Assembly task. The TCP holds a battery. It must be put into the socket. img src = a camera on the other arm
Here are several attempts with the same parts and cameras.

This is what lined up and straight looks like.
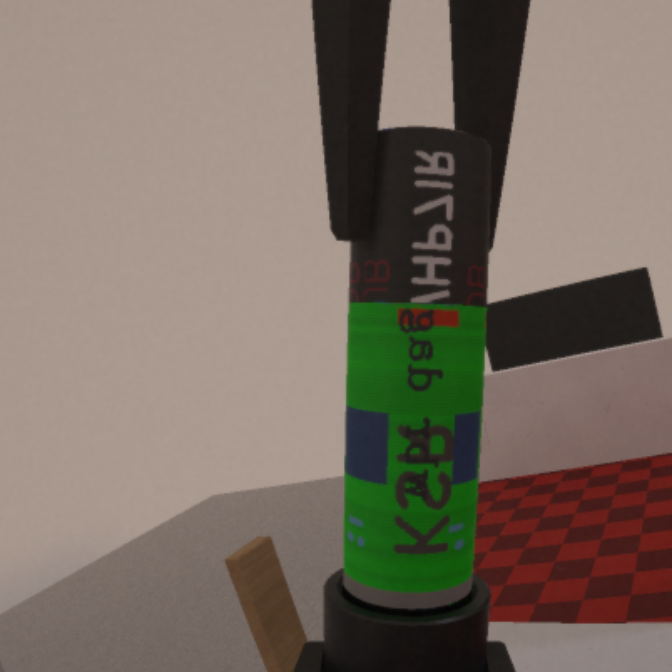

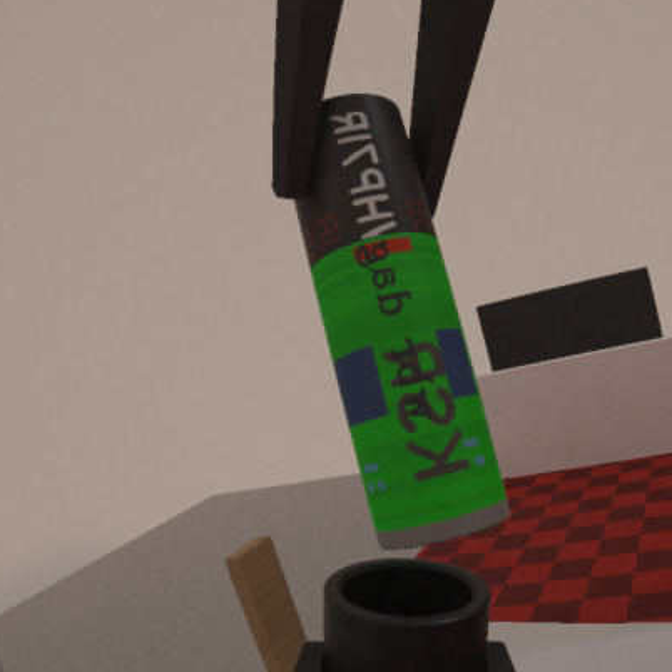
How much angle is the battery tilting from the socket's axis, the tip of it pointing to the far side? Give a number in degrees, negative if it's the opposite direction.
-10

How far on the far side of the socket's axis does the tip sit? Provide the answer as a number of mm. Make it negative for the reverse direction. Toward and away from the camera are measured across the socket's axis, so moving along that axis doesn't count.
-2.5

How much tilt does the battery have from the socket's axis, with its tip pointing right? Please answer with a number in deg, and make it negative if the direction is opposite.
17
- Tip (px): (445, 531)
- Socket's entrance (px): (407, 586)
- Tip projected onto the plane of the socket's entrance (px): (441, 594)
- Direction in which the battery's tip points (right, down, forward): [0.25, 0.97, -0.04]
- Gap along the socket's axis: 10.6 mm

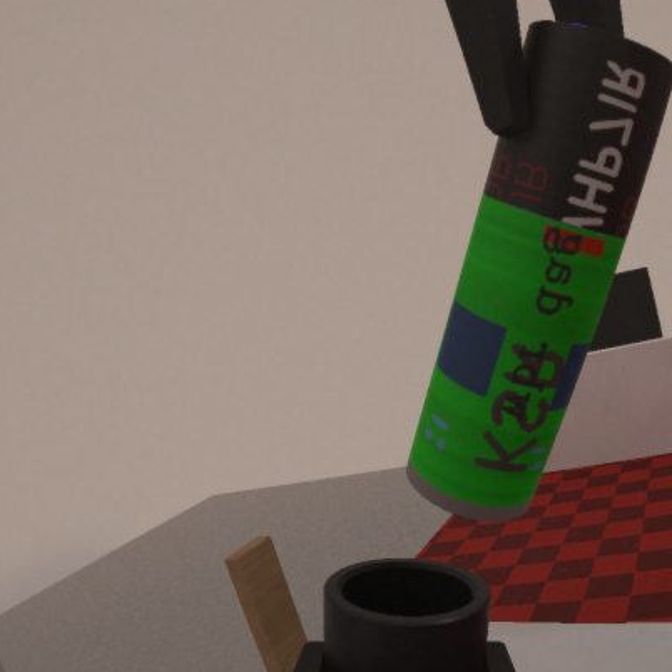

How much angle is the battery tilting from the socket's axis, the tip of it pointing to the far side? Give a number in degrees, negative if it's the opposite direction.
16

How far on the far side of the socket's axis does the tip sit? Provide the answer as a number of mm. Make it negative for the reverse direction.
3.5

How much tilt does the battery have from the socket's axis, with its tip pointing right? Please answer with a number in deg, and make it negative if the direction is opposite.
-13
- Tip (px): (468, 485)
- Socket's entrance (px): (407, 586)
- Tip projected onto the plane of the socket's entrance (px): (462, 580)
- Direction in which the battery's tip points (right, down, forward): [-0.24, 0.87, 0.43]
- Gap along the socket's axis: 16.8 mm

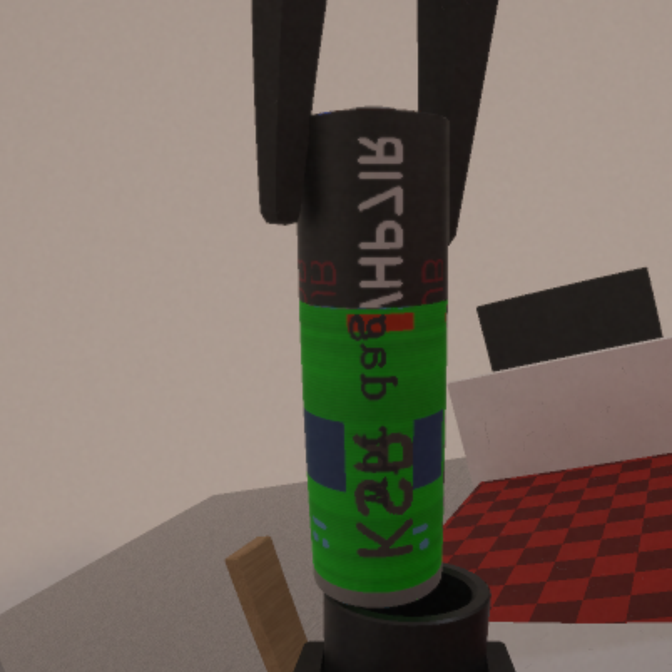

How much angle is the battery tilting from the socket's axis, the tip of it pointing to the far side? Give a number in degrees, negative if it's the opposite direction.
10

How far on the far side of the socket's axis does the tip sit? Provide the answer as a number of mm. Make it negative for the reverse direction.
0.8

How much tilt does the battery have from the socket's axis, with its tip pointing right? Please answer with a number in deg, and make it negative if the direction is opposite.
2
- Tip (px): (377, 573)
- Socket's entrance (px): (407, 586)
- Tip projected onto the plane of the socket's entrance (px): (377, 583)
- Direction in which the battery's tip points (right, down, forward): [0.00, 0.95, 0.32]
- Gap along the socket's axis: 1.8 mm

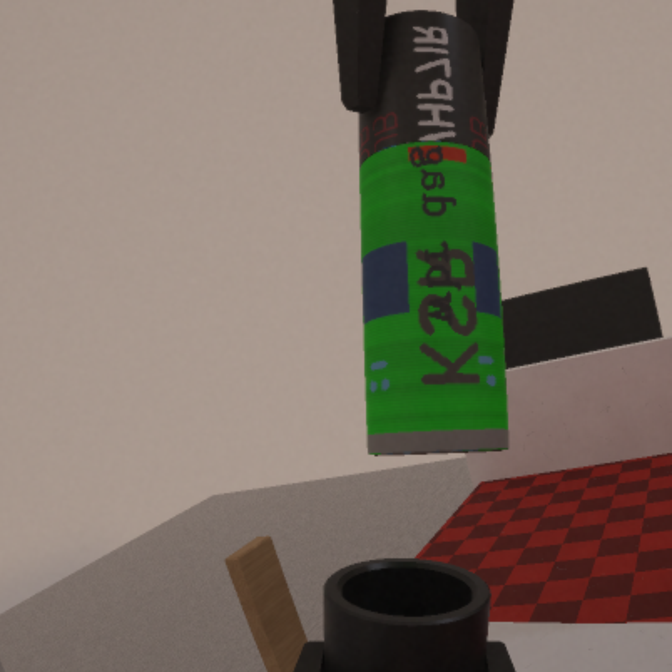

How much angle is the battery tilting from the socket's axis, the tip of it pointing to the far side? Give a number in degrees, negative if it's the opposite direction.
-11

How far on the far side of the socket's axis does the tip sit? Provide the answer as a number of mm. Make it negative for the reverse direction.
-4.5

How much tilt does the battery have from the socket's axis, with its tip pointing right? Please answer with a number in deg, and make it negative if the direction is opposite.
5
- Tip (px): (438, 453)
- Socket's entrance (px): (407, 586)
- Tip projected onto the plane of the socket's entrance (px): (431, 598)
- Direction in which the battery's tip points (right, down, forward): [0.04, 1.00, -0.04]
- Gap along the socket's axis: 23.4 mm

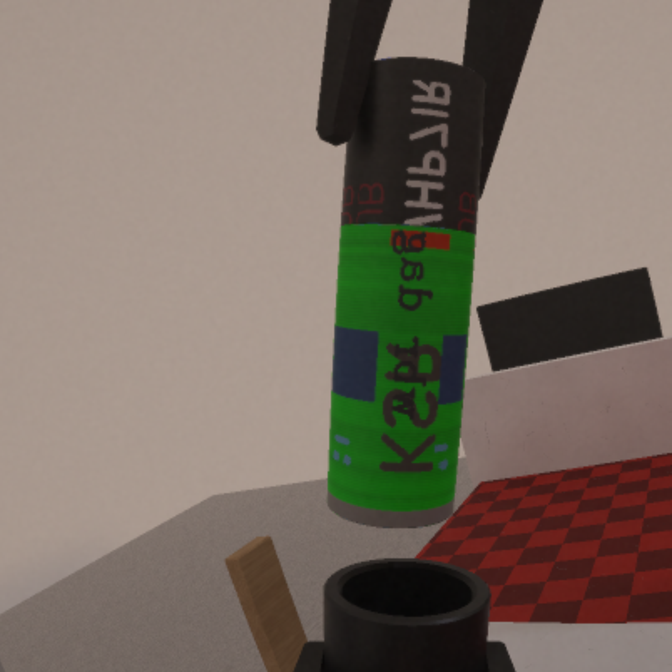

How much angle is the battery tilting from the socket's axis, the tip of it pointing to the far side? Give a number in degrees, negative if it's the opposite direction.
4

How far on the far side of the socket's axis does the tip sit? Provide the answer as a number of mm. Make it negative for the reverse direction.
4.9

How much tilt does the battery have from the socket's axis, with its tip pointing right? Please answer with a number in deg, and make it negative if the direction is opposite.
-2
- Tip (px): (390, 506)
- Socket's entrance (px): (407, 586)
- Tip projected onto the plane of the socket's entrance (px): (388, 574)
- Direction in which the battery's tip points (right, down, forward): [-0.07, 0.97, 0.22]
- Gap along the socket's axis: 12.2 mm

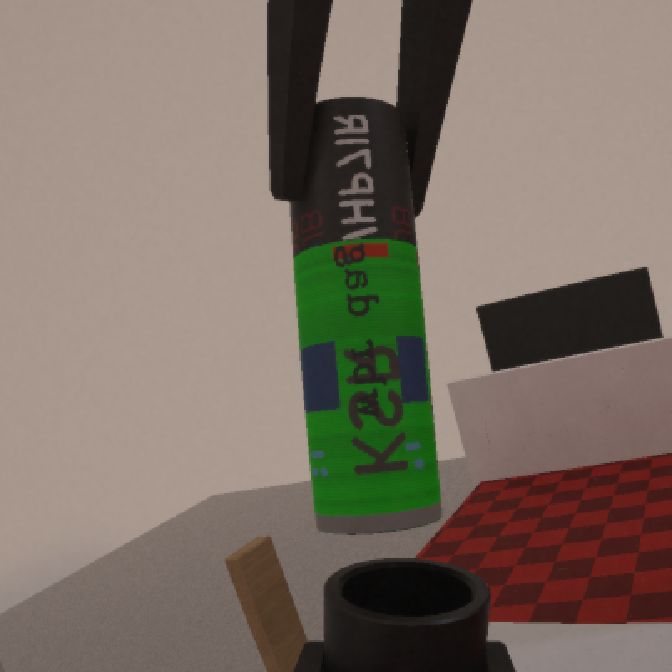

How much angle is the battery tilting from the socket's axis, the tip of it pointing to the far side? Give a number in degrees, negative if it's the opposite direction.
-9

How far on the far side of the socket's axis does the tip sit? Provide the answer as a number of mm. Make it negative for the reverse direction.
3.8

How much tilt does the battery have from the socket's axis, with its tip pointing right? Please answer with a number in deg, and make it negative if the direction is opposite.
7
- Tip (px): (379, 523)
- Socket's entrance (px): (407, 586)
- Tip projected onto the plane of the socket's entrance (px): (378, 576)
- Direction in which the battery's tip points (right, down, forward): [0.09, 1.00, 0.01]
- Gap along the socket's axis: 9.5 mm

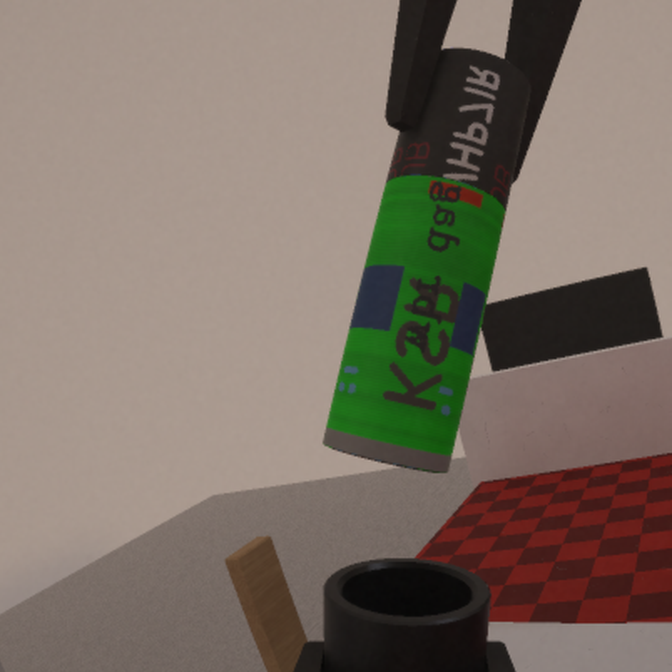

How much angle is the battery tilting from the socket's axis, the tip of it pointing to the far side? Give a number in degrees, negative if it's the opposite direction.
-9

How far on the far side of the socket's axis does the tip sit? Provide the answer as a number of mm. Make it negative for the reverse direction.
4.5

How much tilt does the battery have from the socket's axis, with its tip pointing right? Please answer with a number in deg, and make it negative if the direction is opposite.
-11
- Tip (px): (384, 459)
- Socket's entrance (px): (407, 586)
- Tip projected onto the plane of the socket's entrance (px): (381, 575)
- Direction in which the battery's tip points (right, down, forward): [-0.22, 0.97, 0.00]
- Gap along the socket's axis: 20.2 mm
